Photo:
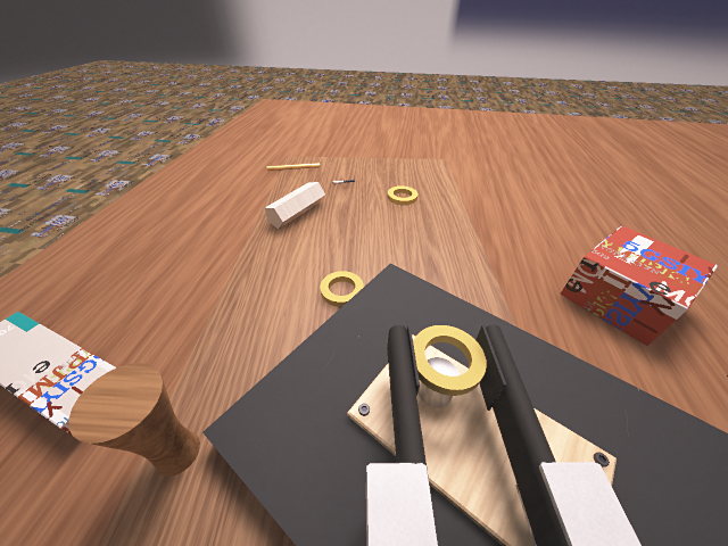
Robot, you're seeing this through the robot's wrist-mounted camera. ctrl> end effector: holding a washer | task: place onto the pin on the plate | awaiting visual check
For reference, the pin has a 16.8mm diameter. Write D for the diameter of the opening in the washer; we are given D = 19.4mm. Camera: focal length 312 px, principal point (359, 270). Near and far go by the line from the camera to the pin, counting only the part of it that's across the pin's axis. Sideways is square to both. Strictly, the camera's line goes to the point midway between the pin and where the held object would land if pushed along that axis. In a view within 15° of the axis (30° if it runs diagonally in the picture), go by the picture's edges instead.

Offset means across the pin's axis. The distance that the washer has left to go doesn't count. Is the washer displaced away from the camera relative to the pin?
Yes
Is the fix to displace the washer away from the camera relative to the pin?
No
